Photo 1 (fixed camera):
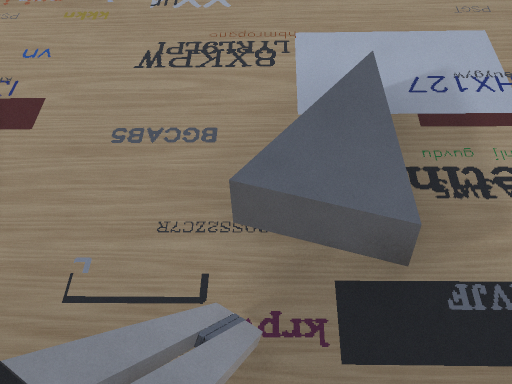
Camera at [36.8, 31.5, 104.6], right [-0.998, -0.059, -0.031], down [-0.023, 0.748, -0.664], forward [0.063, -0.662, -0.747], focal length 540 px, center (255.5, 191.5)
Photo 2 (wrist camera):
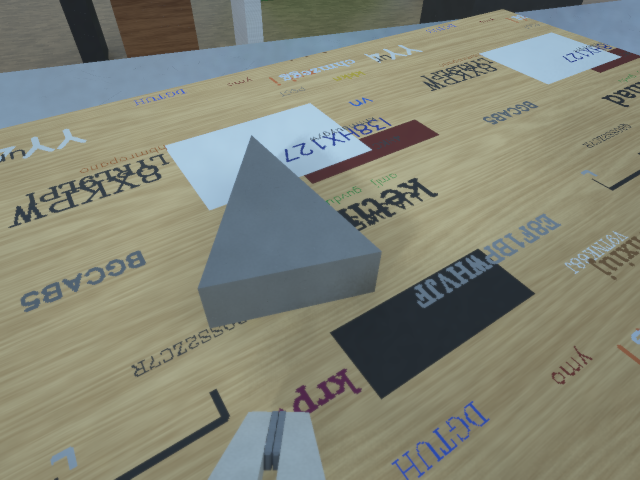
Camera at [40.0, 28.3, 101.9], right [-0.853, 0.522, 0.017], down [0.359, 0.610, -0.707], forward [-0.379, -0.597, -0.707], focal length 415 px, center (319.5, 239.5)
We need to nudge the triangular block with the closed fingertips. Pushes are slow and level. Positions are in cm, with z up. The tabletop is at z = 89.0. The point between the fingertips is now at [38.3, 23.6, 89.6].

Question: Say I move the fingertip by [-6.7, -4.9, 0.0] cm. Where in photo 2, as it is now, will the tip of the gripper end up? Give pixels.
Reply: [366, 234]

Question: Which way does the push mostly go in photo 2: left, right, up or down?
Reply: up

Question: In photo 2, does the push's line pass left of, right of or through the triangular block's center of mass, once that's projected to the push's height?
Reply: Right of it

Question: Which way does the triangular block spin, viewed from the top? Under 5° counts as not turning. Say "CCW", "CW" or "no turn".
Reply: CCW

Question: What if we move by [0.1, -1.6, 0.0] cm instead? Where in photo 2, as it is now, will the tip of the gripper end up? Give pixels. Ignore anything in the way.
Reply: [254, 375]

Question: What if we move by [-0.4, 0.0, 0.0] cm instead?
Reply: [290, 411]

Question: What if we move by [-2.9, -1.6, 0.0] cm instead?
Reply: [332, 334]

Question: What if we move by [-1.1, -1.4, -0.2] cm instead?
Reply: [290, 366]
